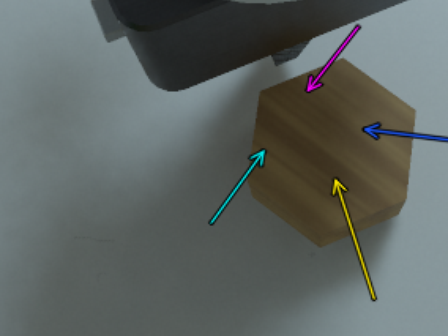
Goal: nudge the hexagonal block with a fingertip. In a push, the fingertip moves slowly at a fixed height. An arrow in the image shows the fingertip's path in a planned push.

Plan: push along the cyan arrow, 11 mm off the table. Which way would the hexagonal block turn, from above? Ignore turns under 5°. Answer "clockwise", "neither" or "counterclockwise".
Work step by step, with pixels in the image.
The push goes from (211, 222) to (263, 151).
In the image, it goes mostly up.
The center of mass is at (331, 155).
The push's line passes left of the center of mass.
Pushing up, left of the center of mass, turns it clockwise.
Answer: clockwise
